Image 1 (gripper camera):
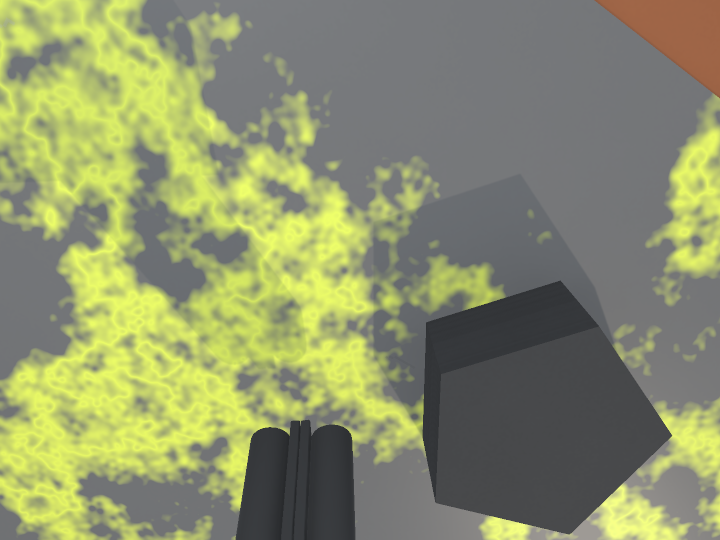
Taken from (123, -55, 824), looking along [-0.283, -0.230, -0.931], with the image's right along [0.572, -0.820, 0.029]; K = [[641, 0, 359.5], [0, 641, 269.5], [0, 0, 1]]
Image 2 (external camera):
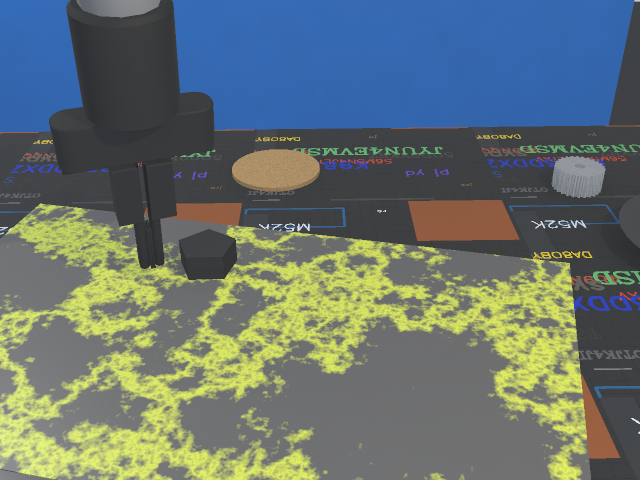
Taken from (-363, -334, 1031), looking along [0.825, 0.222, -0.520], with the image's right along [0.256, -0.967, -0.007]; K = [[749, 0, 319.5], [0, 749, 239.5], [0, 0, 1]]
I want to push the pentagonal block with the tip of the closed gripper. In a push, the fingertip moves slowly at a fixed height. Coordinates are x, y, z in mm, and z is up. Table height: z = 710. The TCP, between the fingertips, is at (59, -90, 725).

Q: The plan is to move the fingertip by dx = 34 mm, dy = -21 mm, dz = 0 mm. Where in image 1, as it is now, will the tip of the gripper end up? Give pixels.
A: (505, 368)

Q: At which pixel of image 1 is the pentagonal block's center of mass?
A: (528, 407)

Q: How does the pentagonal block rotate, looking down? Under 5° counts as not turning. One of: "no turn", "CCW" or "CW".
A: CW
